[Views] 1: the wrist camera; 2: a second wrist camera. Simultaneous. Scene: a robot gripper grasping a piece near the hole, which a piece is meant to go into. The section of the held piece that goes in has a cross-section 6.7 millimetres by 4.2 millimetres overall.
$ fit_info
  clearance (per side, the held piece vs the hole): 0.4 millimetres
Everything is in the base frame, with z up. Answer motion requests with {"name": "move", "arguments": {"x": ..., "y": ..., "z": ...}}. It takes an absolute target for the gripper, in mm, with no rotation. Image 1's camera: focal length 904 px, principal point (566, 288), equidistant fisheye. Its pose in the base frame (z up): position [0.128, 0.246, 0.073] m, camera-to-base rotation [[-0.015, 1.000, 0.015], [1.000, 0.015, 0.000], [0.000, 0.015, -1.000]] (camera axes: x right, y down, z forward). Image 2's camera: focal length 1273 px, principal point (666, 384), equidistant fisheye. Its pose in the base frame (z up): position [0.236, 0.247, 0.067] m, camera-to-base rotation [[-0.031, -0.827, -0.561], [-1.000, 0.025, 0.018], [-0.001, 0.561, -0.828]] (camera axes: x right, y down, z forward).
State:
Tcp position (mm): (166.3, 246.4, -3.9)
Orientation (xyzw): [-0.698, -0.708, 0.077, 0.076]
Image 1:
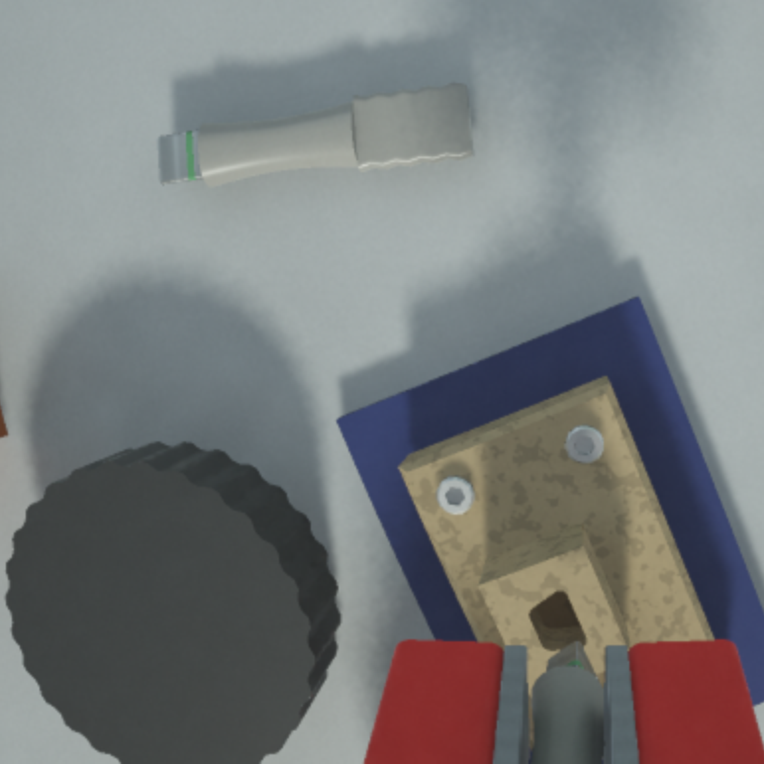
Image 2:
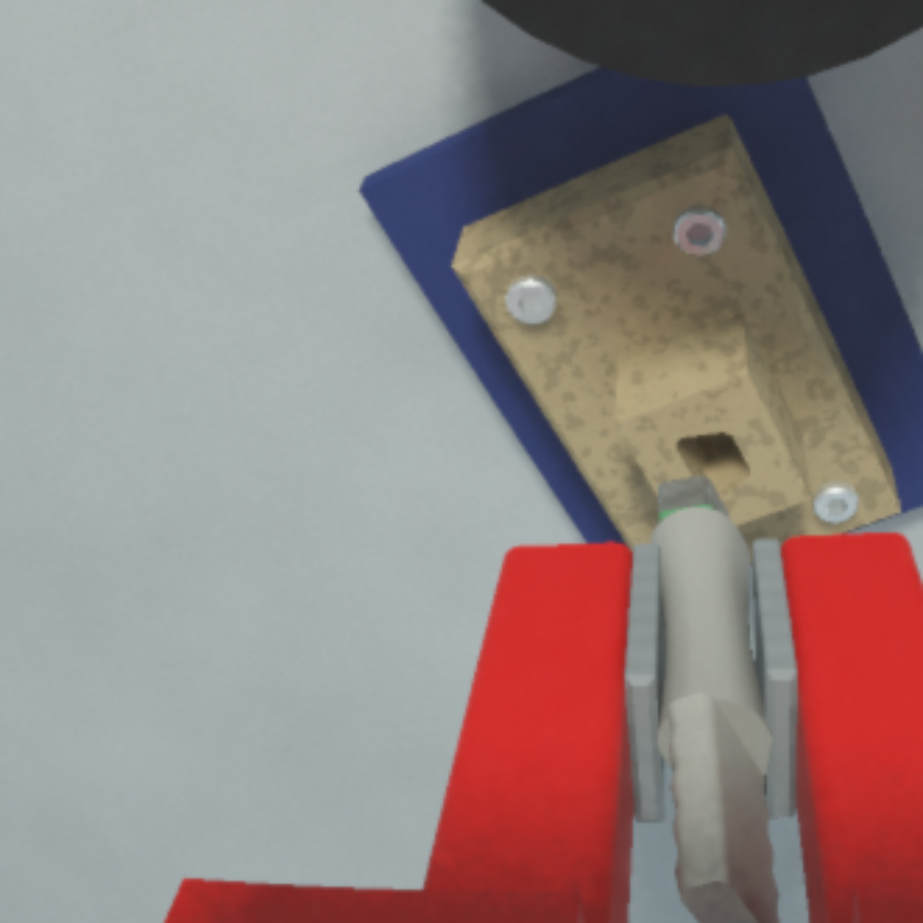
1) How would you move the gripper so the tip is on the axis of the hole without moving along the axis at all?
{"name": "move", "arguments": {"x": 164.3, "y": 244.6, "z": -3.9}}

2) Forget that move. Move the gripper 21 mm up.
{"name": "move", "arguments": {"x": 166.3, "y": 246.4, "z": 17.1}}
